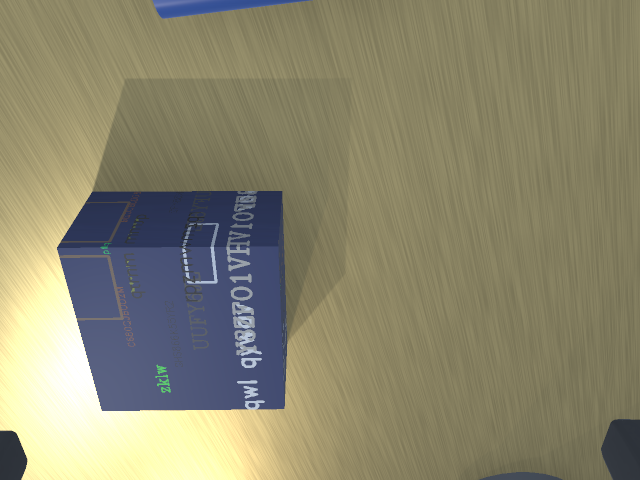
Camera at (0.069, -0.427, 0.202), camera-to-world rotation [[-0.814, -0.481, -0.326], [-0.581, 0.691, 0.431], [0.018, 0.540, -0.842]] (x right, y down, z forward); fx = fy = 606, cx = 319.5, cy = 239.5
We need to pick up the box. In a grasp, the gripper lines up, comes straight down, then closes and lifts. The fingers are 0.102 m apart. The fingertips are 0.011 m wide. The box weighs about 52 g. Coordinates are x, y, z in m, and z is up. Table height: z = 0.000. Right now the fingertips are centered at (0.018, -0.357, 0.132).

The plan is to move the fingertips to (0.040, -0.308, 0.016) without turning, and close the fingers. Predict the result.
It's held firmly, and lifts cleanly.

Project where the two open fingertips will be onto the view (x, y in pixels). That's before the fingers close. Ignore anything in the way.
(42, 228) and (326, 224)

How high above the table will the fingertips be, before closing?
0.016 m
